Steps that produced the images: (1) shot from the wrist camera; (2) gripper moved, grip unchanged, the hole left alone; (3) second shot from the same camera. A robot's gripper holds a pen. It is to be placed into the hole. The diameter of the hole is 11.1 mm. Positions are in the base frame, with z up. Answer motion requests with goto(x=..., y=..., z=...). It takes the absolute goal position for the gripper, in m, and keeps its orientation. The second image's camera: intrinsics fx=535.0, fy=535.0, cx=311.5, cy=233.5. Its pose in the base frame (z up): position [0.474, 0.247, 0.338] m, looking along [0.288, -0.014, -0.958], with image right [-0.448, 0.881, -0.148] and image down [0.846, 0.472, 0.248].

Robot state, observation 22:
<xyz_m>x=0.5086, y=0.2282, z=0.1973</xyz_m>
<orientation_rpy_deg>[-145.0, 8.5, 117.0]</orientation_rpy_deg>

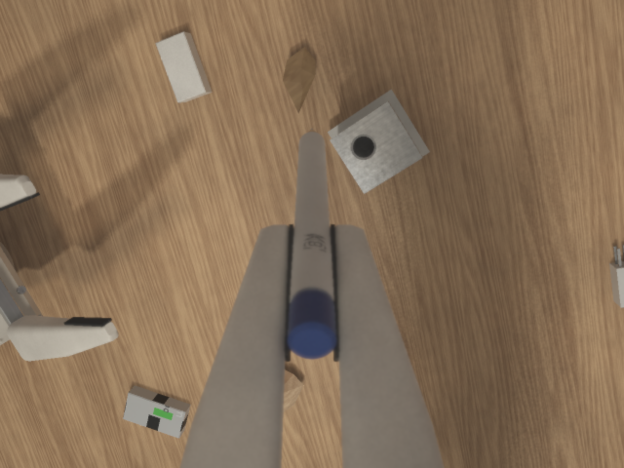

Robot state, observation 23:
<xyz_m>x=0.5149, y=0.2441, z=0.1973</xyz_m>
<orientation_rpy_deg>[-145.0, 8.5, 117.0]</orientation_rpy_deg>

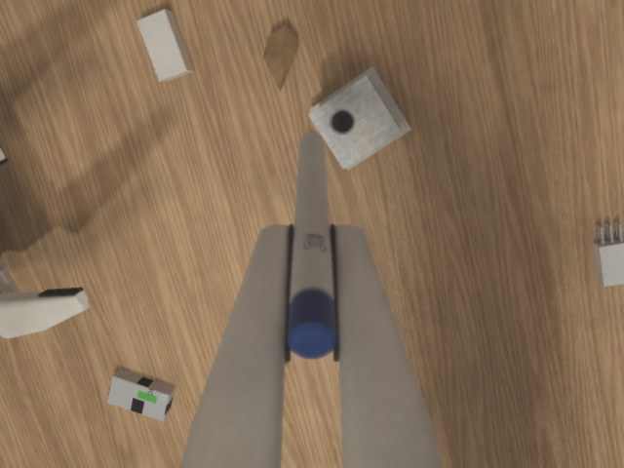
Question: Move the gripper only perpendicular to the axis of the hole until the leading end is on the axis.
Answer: goto(x=0.5114, y=0.2500, z=0.1973)
